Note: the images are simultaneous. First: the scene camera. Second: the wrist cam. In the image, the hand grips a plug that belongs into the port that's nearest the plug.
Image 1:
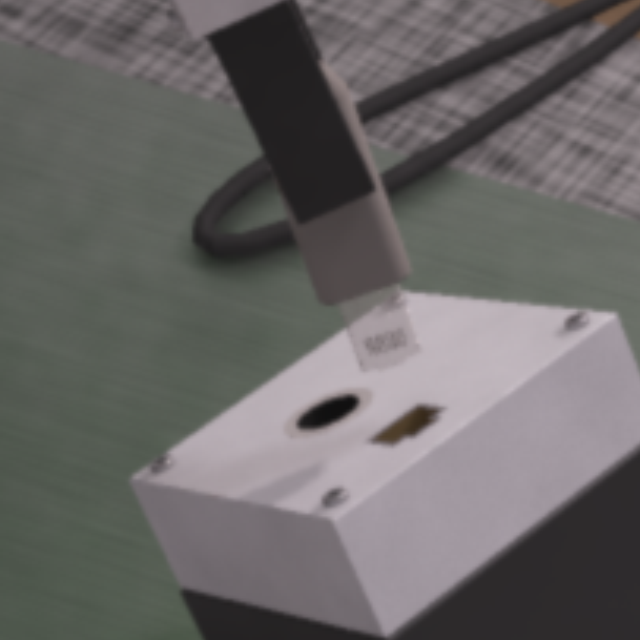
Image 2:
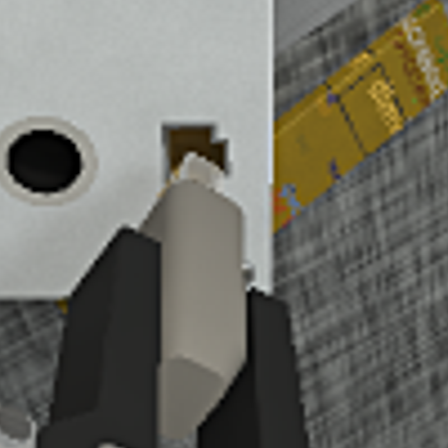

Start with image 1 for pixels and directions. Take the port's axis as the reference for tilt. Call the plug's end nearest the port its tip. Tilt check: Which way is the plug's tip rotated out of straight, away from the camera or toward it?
The tip is rotated 3° toward the camera.
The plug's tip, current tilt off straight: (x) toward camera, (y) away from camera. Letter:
x
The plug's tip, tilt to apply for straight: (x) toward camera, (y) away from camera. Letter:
y
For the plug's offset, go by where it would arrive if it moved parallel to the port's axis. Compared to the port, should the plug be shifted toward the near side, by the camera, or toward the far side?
Toward the near side, 1.6 mm.
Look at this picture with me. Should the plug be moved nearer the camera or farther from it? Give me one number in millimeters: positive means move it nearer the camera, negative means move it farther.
+1.6 mm
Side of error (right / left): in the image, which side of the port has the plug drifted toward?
Right
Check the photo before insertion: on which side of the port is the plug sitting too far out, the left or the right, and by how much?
The right, 2.4 mm
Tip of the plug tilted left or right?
Left
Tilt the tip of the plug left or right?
Right
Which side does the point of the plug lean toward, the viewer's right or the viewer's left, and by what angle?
The viewer's left, 4°
